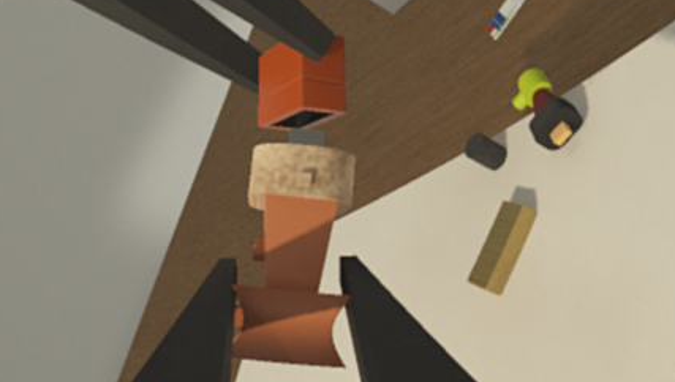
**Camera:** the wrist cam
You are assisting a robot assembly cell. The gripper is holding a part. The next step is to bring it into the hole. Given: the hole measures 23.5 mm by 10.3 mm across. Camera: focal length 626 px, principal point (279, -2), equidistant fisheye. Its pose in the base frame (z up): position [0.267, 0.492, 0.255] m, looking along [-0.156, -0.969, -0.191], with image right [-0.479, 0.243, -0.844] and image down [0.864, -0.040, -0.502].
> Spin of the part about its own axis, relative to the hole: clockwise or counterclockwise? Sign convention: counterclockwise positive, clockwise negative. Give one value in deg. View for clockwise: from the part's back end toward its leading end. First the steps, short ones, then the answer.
Across its leading end, its midline runs from (288, 137) to (320, 140)
Matched to the hole, that would run from (290, 135) to (318, 141)
So it's rolled about 25° counterclockwise
Final answer: 25
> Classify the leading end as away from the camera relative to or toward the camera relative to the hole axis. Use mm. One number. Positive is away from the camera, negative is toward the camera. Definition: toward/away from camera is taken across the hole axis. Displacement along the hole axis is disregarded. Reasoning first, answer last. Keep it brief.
Leading end at (304, 138), hole at (300, 120)
Gap along the axis ≈ 6.1 mm
Pushed straight in, it lands at (304, 118)
Its miss has a component of 1.3 px toward the camera
Scale that way ≈ 0.76 px/mm
Offset = 1.3 / 0.76 = 1.7 mm
Final answer: -1.7
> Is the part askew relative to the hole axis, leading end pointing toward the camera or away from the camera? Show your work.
If it were straight, the part would be seen about 79° from end-on
It's seen about 76° from end-on
Its back end leans 79 - 76 = 3° toward the camera, so its leading end points away from the camera
Final answer: away
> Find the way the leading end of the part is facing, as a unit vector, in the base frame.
[-0.89, -0.37, 0.27]
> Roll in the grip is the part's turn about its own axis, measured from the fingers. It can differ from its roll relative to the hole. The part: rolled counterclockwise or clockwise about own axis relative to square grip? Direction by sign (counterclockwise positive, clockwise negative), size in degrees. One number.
-1
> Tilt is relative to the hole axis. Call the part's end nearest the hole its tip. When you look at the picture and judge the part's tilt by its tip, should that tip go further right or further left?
The tip should go further left.
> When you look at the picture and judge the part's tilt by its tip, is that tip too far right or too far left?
The tip is too far right.
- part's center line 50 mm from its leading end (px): (287, 308)
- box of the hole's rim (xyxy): [268, 109, 335, 129]
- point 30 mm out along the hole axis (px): (301, 219)
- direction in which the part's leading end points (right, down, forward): [0.10, -0.89, 0.45]
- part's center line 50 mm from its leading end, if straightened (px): (305, 308)
